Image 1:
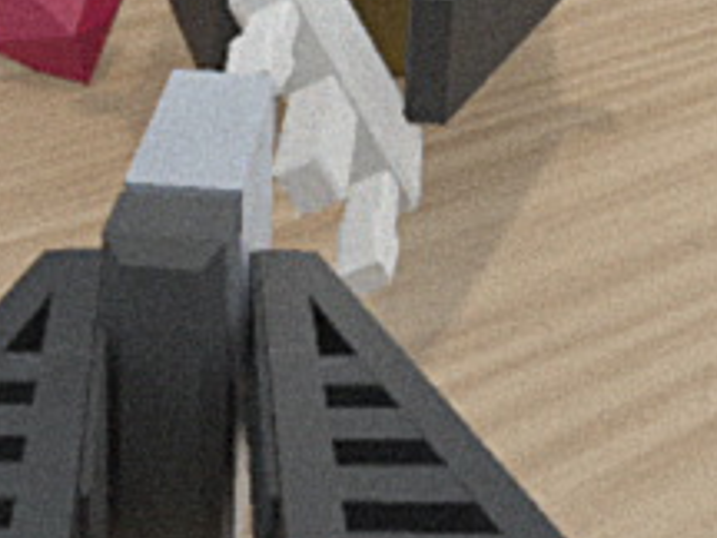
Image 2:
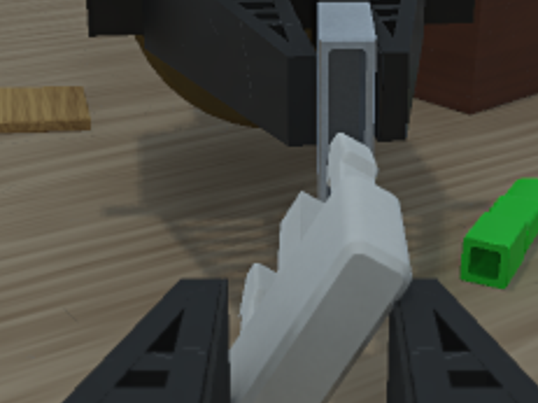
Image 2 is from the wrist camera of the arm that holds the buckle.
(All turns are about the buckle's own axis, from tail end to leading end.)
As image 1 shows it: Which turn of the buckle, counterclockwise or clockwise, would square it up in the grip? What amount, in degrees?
Clockwise, 30°
